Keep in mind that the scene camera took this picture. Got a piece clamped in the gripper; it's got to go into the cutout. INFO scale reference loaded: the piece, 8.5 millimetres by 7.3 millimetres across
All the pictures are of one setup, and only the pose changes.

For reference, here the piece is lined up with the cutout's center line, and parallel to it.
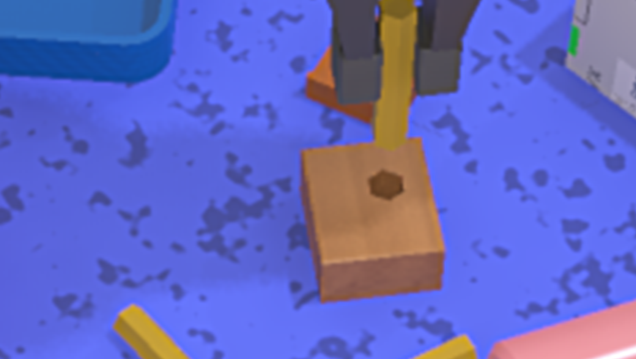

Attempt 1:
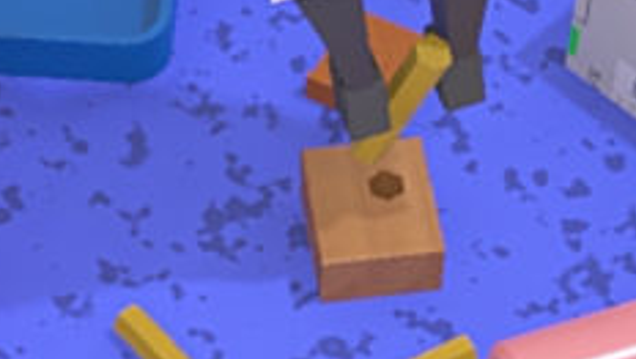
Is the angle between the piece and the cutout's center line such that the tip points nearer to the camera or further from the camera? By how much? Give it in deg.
further, 8.6°
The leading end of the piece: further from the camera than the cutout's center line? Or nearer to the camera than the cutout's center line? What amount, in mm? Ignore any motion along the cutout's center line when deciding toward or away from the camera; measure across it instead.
nearer, 2 mm
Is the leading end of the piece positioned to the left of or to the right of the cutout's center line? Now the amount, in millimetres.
left, 5 mm
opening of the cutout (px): (386, 184)
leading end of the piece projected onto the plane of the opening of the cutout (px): (365, 191)

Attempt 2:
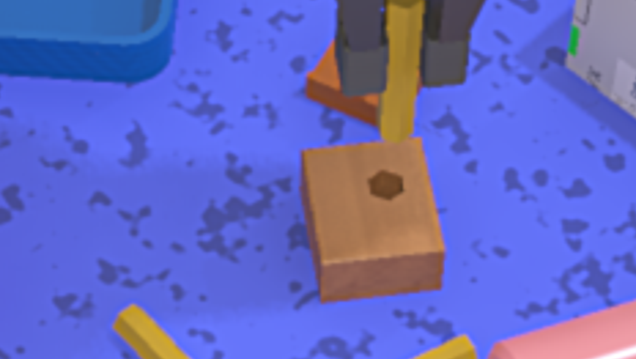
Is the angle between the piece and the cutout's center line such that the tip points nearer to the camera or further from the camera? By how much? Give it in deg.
0.0°
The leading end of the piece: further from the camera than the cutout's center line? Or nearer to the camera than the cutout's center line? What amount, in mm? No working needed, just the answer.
nearer, 6 mm
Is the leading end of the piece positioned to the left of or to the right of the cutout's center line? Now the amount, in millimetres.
right, 1 mm
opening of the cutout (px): (386, 184)
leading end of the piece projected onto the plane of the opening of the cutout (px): (389, 204)
